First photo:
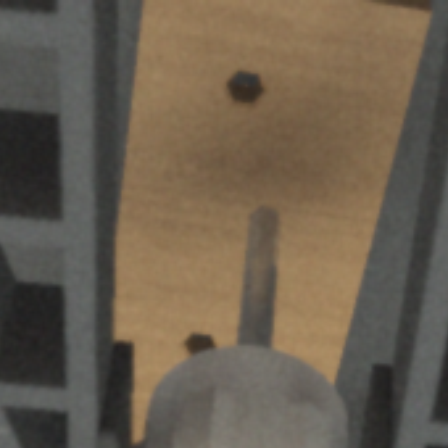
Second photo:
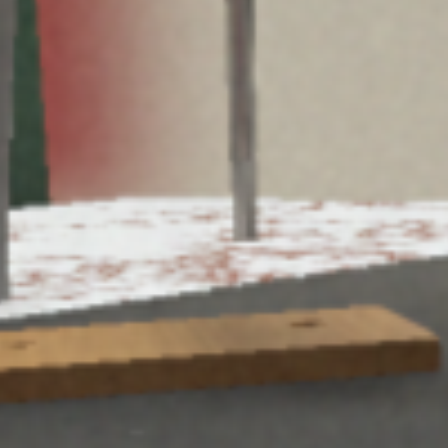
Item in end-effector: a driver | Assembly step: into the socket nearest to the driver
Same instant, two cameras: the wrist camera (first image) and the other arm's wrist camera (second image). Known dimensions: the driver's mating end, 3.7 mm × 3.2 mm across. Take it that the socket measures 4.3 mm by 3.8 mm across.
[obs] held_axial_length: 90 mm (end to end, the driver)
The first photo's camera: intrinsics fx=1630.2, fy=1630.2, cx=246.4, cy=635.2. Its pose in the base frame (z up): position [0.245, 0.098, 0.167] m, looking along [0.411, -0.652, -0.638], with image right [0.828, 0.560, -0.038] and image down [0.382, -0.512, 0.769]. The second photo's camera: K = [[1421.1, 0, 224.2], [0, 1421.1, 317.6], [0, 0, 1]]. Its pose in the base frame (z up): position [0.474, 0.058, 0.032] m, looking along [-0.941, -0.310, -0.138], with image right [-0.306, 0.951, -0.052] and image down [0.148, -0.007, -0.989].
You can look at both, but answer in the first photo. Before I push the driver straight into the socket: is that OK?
Not yet. Twist the driver 8.3° anticlockwise, as seen from its rear end. Shift the driver 3.1 mm to the left and 8.5 mm nearer to the camera. Then push it straight in.
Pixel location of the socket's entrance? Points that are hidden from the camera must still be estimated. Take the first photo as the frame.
[245, 89]
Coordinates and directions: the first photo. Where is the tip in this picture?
[265, 218]
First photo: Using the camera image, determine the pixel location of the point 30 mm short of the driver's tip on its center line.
[249, 394]
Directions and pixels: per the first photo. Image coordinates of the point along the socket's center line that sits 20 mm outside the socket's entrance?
[237, 197]
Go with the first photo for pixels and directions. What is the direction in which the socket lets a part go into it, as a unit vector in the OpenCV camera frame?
[0.04, -0.77, 0.64]
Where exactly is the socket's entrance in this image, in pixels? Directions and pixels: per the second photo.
[307, 323]
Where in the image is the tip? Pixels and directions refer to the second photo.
[246, 241]
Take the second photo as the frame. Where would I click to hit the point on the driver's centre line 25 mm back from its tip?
[241, 39]
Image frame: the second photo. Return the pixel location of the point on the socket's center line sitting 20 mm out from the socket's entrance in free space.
[300, 170]
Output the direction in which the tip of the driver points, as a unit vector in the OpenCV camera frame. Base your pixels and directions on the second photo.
[0.03, 0.99, 0.11]
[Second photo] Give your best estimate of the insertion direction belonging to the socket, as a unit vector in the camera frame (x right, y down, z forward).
[0.05, 0.99, 0.14]
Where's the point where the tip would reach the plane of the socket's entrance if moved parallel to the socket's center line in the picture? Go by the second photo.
[250, 332]
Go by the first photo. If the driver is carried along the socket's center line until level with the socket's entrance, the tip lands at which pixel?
[268, 157]
